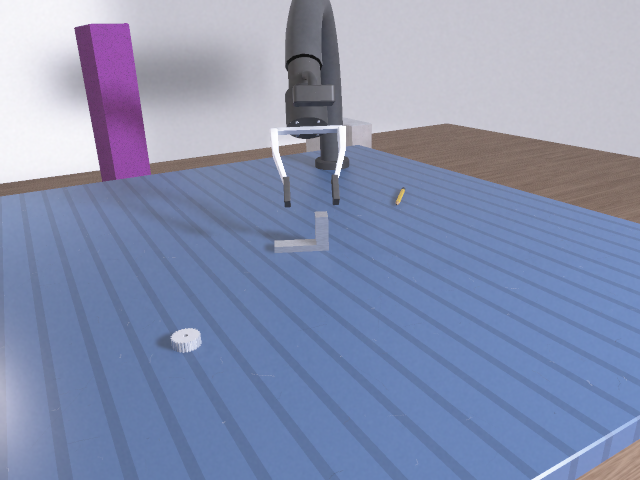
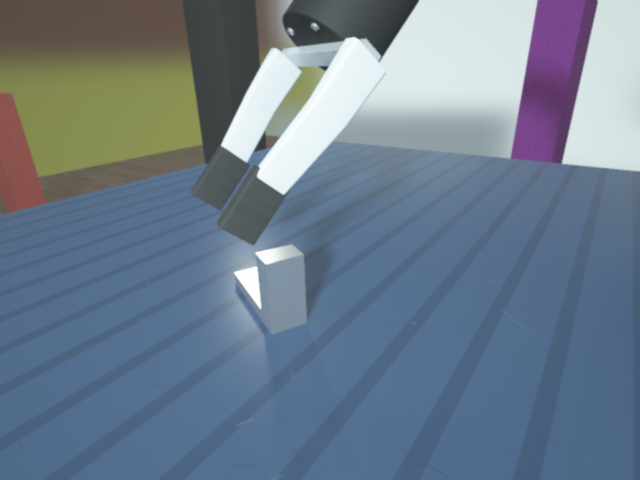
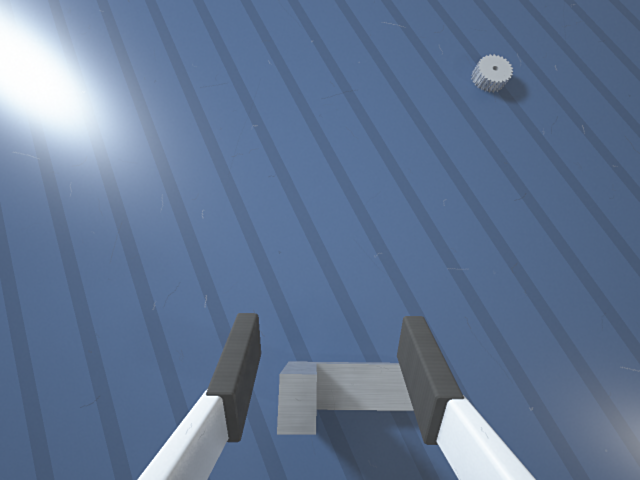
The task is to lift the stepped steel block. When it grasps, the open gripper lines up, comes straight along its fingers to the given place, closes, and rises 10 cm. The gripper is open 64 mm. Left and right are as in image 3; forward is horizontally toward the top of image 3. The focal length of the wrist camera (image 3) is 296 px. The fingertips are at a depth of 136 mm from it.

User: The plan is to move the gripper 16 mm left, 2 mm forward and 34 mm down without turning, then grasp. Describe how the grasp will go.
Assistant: The fingers miss it, and close on air.

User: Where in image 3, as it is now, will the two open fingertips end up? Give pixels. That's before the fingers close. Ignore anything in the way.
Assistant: [243, 328] and [355, 330]

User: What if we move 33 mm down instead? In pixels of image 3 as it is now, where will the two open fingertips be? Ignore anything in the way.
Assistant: [270, 333] and [383, 335]

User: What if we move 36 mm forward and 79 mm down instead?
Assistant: [281, 281] and [367, 282]

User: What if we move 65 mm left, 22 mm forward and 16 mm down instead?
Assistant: [144, 289] and [265, 291]

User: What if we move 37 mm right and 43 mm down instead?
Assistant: [335, 332] and [441, 334]
